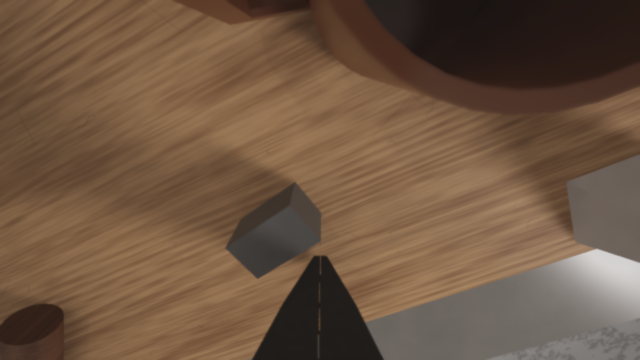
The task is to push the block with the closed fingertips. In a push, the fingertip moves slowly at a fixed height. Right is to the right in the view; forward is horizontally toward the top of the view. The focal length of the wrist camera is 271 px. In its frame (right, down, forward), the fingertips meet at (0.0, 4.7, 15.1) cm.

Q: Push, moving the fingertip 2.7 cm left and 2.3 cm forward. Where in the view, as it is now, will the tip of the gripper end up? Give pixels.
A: (268, 230)

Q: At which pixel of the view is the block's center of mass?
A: (276, 229)

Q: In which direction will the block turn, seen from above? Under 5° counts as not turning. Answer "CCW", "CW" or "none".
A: CW

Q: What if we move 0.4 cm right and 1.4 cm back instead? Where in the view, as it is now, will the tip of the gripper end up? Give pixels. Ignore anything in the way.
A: (327, 284)
